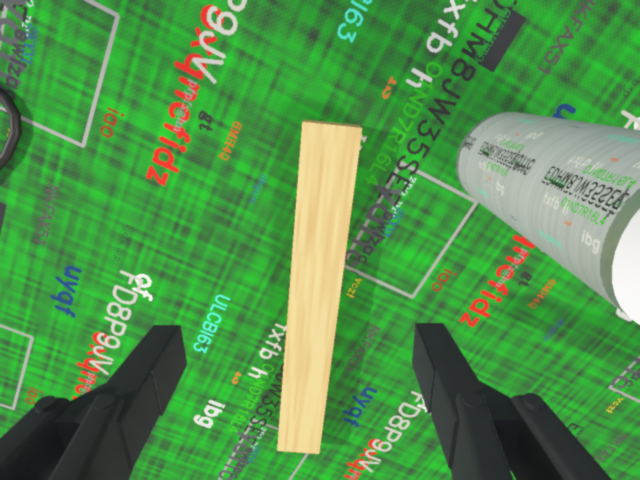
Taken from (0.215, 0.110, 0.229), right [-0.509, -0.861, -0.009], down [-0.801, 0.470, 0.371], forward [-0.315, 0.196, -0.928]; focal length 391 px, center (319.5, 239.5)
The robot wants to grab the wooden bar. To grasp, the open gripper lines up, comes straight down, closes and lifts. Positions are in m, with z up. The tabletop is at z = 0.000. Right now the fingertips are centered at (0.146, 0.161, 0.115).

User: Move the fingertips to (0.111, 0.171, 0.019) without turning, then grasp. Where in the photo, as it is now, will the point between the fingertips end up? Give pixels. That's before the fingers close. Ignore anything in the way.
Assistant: (323, 295)

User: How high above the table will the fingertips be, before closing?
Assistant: 0.019 m

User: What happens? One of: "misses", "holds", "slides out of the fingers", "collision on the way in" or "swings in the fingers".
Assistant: misses
